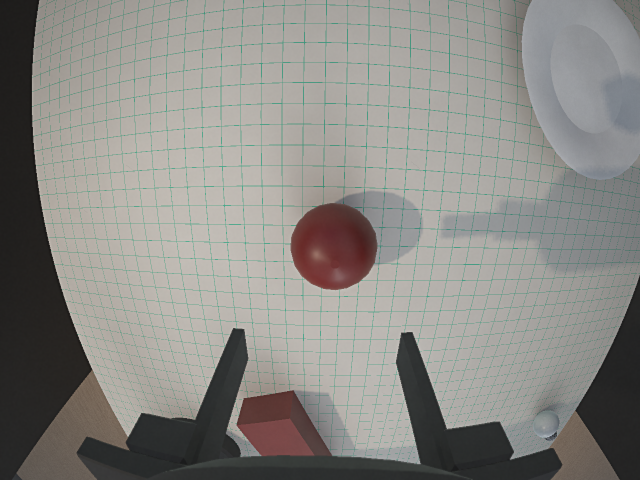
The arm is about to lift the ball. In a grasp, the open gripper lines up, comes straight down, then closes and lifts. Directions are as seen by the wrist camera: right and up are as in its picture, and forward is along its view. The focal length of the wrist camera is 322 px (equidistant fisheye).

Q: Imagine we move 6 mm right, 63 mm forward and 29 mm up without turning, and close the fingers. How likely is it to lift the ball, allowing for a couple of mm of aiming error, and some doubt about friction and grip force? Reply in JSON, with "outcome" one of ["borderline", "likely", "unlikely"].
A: {"outcome": "borderline"}
